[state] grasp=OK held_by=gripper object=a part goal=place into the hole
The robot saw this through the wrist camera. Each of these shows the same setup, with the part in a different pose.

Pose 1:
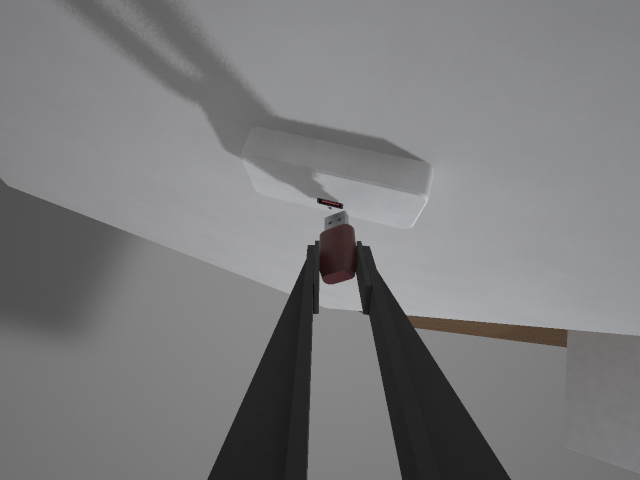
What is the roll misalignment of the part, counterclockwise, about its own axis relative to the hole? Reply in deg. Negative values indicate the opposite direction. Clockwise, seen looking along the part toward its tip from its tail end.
29
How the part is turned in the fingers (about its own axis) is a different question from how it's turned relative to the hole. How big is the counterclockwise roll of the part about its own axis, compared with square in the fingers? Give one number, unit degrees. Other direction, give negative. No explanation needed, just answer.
29
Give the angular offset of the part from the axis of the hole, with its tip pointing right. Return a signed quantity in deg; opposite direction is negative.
-12
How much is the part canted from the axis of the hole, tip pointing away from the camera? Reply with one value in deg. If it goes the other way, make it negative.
25
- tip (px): (336,216)

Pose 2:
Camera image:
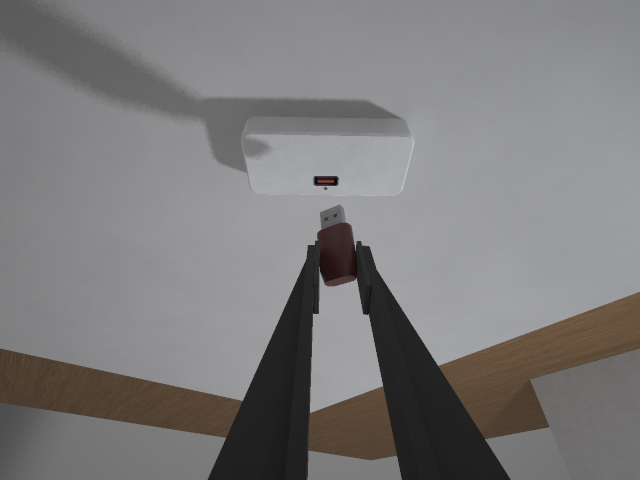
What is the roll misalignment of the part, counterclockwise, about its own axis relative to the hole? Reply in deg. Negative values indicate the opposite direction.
32
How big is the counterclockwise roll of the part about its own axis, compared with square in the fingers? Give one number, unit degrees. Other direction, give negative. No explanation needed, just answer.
31
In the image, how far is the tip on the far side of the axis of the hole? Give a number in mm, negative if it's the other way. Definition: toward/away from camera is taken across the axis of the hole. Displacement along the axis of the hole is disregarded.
-2
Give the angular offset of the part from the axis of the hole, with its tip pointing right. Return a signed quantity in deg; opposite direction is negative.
-5
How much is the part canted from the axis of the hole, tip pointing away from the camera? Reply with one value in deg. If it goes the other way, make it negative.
-13
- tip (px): (331,210)

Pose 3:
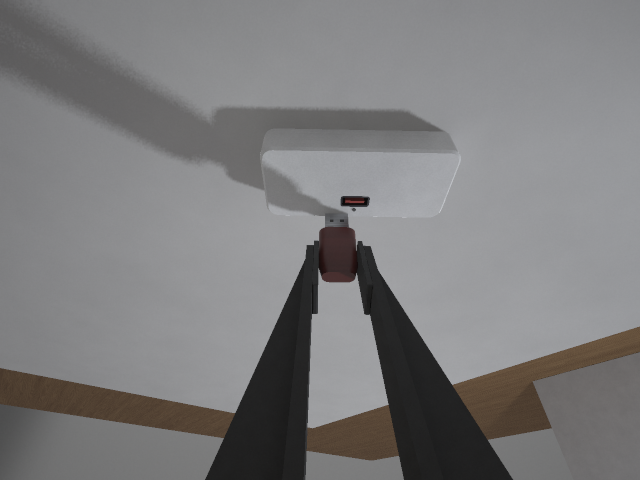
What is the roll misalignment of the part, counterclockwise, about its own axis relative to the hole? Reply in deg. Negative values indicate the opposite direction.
0
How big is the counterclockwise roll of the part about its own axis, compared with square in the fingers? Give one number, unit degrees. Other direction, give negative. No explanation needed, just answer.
0
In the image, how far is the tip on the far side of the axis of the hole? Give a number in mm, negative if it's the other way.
9
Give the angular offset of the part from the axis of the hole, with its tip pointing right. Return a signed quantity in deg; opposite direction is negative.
0
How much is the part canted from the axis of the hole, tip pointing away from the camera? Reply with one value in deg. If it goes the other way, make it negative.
0
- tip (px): (336,216)

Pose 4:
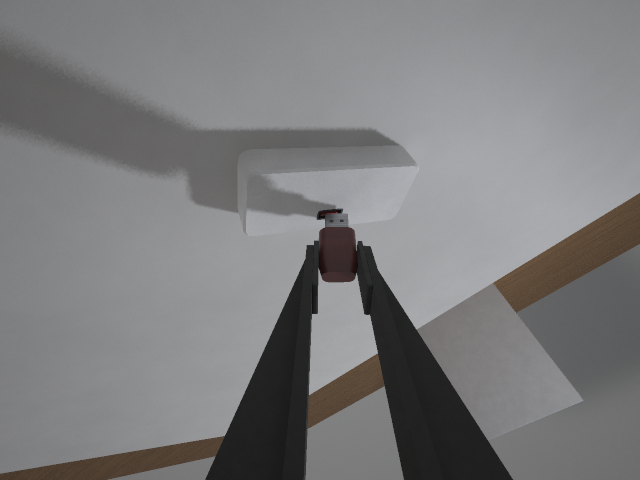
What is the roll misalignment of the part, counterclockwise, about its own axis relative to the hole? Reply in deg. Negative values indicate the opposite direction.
12
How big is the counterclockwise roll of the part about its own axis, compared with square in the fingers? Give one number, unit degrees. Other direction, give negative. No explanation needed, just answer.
2
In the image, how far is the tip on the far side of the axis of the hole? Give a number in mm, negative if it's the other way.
1
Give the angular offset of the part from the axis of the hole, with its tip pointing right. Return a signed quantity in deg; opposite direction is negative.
17
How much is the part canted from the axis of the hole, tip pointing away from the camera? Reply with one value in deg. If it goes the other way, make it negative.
11
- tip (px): (336,216)

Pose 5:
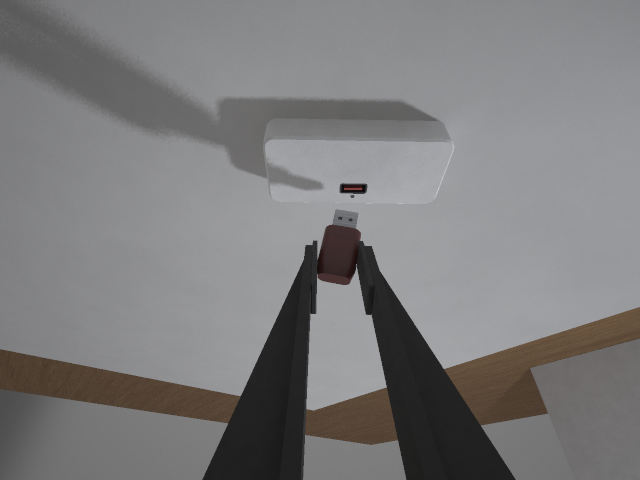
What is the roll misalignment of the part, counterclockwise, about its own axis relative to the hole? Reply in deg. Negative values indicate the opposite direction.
0
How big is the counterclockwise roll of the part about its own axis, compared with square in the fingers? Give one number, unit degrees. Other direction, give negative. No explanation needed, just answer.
0
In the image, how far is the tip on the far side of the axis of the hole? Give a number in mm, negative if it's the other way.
6
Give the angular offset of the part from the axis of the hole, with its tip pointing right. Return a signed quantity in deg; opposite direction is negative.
11
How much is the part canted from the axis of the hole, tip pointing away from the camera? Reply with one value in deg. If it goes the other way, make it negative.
-4
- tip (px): (346,213)
